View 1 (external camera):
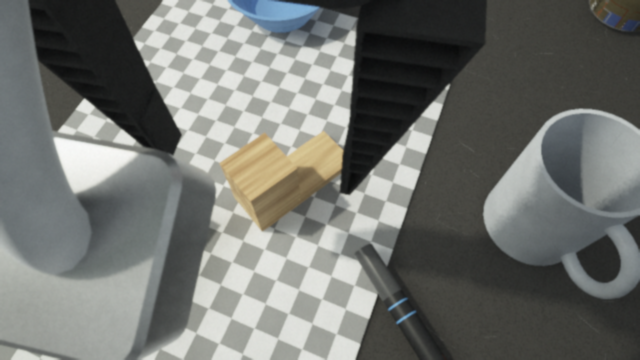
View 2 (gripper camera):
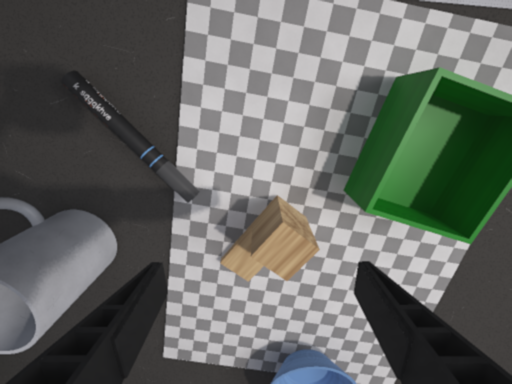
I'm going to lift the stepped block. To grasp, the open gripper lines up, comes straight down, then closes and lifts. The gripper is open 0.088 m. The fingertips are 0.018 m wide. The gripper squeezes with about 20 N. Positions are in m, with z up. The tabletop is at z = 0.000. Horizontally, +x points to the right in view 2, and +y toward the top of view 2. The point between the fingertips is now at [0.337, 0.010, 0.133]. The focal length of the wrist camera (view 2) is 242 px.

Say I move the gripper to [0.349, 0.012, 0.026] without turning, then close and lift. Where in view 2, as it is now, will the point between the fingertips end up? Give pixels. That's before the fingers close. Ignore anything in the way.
[272, 193]

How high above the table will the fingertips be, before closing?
0.026 m

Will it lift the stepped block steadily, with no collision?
No
